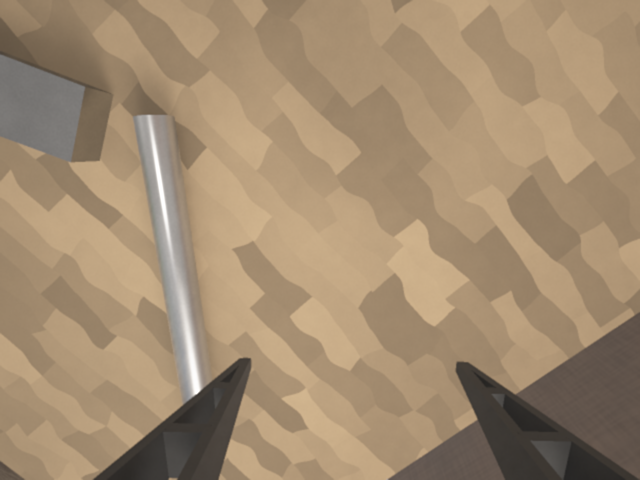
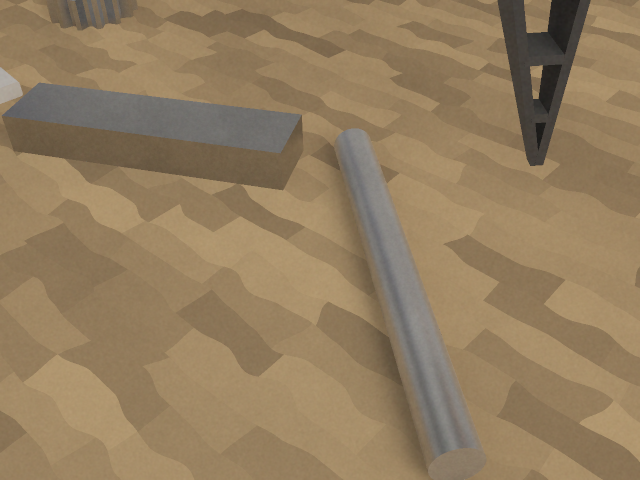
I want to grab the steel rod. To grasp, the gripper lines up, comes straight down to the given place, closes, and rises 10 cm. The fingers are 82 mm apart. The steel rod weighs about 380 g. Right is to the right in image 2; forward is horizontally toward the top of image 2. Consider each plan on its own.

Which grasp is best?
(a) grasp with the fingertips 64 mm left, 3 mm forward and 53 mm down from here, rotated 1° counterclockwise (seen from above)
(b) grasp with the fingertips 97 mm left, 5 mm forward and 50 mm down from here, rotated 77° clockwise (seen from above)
(a)

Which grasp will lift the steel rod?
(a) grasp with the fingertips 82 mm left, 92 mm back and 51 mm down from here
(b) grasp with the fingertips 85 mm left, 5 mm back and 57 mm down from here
(b)

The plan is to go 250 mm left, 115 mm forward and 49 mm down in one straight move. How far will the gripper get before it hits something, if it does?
About 234 mm
